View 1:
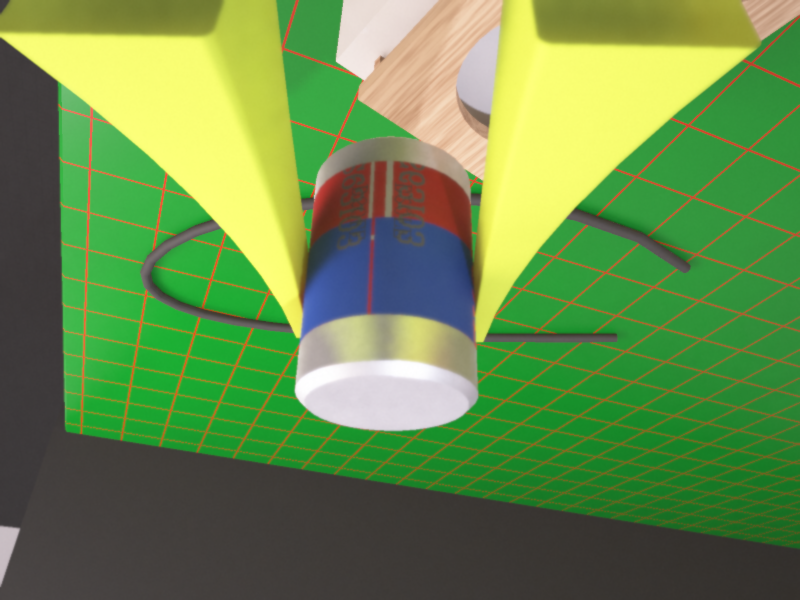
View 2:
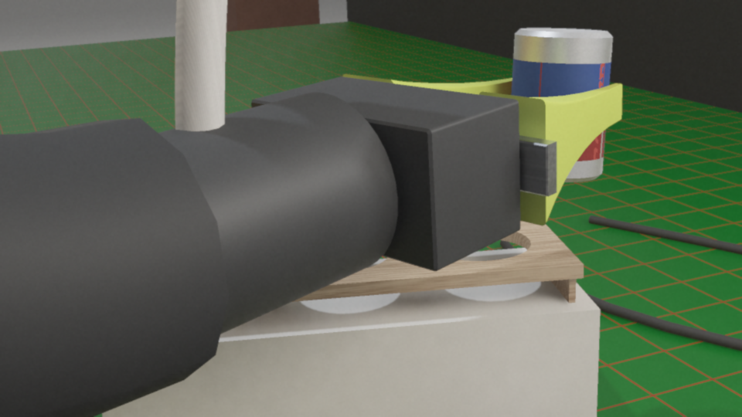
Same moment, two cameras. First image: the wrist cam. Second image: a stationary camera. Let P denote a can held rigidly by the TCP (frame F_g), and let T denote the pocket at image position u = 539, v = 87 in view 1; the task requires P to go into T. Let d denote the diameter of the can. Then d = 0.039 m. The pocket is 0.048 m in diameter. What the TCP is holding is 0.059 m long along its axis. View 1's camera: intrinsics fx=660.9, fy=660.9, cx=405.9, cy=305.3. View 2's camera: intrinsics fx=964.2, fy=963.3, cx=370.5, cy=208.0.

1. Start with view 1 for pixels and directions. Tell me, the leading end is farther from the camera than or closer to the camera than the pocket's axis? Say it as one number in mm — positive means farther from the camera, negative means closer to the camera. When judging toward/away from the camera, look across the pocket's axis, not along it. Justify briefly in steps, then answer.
View 1: leading end at (393, 184), pocket at (539, 87)
View 2: leading end at (554, 174), pocket at (478, 242)
Let g be the gap along the axis, d the offset away from view 1's camera, and s the offset to the right in view 1
s ≈ -40.4 mm
In view 1 it looks 16.1 mm out along the axis: 0.63 g + 0.77 d + 0.12 s = 16.1
In view 2 it looks 28.8 mm out along the axis: 0.94 g + 0.28 d + 0.17 s = 28.8
Solving: g = 39.5 mm, d = -5.1 mm
Final answer: -5.1
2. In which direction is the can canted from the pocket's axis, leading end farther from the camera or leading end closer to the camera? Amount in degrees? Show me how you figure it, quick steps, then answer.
If it were straight, the can would be seen about 46° from end-on
It's seen about 52° from end-on
Its tail end leans 52 - 46 = 6° farther from the camera, so its leading end points closer to the camera
Final answer: 6 degrees closer
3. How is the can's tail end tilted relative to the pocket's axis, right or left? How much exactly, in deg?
0 degrees
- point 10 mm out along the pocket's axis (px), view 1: (542, 110)
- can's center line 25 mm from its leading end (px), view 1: (390, 267)
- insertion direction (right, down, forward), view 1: [0.02, -0.83, 0.55]
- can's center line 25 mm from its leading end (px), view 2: (558, 114)
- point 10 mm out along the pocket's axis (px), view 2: (478, 222)
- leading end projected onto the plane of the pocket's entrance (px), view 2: (552, 262)
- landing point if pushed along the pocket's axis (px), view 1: (398, 83)
